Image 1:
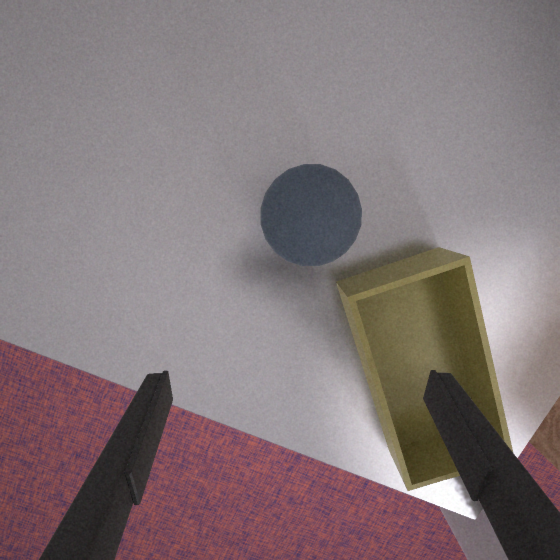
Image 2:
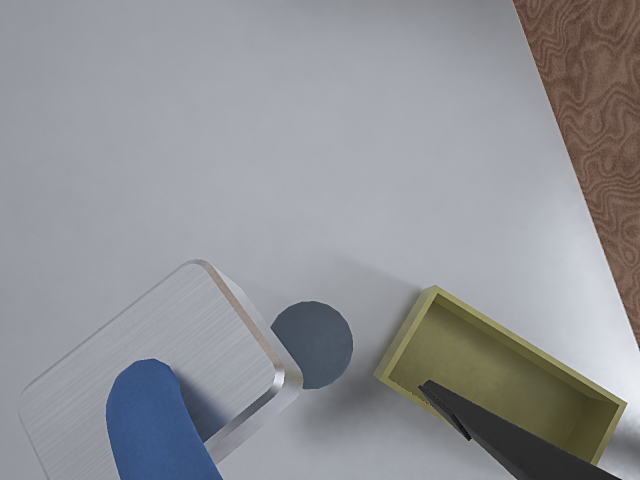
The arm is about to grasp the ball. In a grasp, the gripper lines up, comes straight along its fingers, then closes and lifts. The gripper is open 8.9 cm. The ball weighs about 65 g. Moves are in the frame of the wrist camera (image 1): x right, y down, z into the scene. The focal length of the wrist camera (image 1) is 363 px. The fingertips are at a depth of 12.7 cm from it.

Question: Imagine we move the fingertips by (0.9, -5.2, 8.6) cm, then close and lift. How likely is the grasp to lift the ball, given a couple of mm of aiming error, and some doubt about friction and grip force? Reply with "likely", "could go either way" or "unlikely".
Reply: could go either way

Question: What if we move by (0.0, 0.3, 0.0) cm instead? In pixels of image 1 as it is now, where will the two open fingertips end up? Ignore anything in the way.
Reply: (171, 394) and (426, 393)

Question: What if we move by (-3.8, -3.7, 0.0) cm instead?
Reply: (62, 276) and (319, 277)

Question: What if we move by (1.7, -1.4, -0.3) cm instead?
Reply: (218, 346) and (477, 345)

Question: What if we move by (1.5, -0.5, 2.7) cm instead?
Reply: (226, 354) and (436, 354)

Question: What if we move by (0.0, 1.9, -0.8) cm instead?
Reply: (164, 450) and (435, 448)

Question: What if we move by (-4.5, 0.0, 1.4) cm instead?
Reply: (64, 374) and (296, 373)
